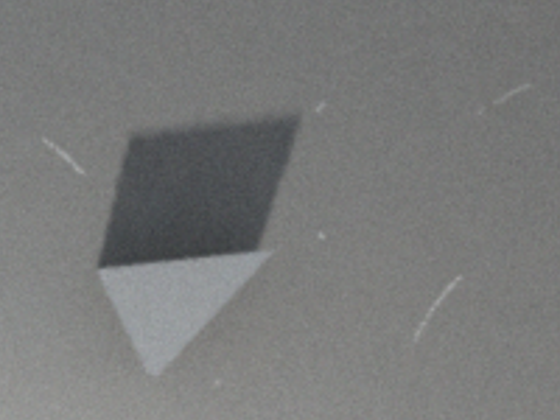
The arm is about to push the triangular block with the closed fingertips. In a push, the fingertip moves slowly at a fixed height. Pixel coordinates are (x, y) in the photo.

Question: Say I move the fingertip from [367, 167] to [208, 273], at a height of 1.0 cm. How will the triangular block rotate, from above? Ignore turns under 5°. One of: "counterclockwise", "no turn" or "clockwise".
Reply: clockwise
